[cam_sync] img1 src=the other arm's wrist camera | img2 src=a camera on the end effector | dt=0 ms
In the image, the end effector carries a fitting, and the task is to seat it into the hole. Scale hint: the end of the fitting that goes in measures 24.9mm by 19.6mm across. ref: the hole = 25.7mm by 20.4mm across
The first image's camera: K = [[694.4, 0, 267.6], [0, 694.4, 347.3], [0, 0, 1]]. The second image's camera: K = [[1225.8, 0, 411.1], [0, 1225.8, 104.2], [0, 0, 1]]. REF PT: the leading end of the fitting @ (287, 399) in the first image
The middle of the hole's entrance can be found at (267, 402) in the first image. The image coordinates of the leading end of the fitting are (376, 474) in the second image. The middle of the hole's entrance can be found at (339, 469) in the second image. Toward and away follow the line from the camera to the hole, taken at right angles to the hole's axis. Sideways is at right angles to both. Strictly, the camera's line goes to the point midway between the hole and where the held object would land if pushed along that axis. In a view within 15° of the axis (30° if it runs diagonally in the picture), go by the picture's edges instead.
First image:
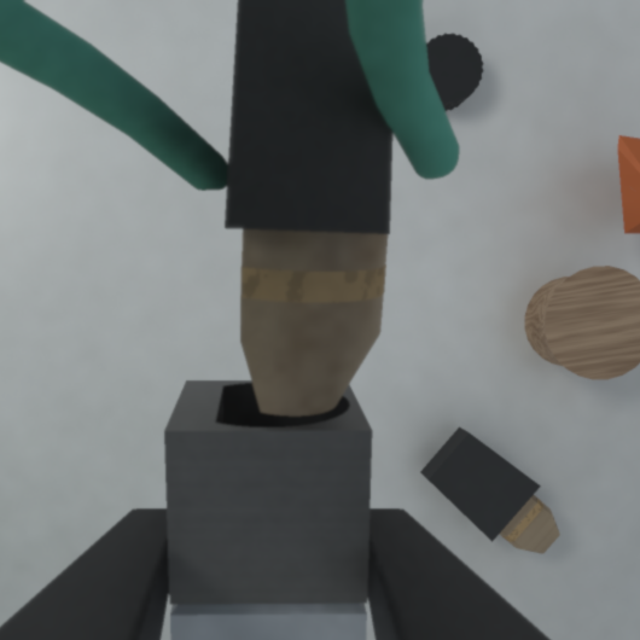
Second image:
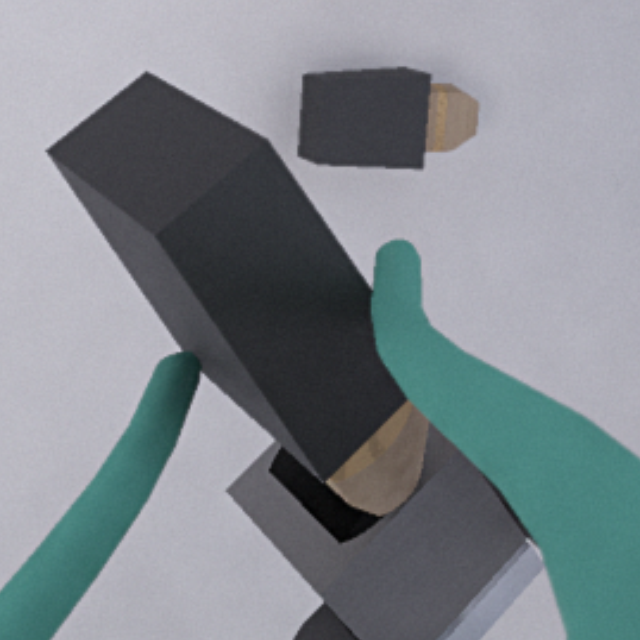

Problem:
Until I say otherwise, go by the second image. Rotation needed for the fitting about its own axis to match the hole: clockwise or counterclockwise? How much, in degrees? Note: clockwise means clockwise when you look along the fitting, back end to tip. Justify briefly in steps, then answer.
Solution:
Across its tip, its midline runs from (349, 502) to (403, 446)
Matched to the hole, that would run from (348, 501) to (404, 447)
So it's rolled about 2° counterclockwise
=> Clockwise, 2°
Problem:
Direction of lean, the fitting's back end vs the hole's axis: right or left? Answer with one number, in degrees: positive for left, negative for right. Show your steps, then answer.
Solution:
Tip at (376, 474)
50 mm back along its center line: (216, 242)
If it were straight, that would be at (198, 248)
The difference has a component of 17.6 px right
At about 8.42 px/mm, that's 17.6 / 8.42 = 2.1 mm
Its back end leans asin(2.1 / 50) = 2° that way, so its tip points left
=> -2
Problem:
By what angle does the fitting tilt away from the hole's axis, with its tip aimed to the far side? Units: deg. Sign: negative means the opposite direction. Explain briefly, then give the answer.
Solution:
If it were straight, the fitting would be seen about 43° from end-on
It's seen about 42° from end-on
Its back end leans 43 - 42 = 1° to the near side, so its tip points to the far side
=> 1
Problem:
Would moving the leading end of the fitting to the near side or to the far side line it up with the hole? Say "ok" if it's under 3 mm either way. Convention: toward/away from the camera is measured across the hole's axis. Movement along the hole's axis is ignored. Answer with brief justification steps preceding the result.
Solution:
The second image: tip at (376, 474), hole at (339, 469)
The first image: tip at (287, 399), hole at (267, 402)
Let g be the gap along the axis, d the offset away from the second image's camera, and s the offset to the right in the second image
s ≈ 3.7 mm
In the second image it looks -4.1 mm out along the axis: 0.7 g + 0.71 d - 0.01 s = -4.1
In the first image it looks 0.4 mm out along the axis: 0.96 g + 0.27 d - 0.03 s = 0.4
Solving: g = 3.0 mm, d = -8.6 mm
=> Far side
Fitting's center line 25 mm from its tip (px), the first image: (295, 223)
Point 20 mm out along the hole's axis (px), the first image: (267, 274)
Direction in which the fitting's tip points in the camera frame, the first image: [-0.04, 0.97, 0.23]
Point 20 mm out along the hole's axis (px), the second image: (275, 390)
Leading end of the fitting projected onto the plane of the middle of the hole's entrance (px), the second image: (384, 485)
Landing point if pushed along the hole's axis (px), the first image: (287, 418)
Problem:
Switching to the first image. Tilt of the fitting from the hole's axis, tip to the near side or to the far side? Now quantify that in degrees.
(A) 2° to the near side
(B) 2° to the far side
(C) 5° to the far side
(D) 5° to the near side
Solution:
B
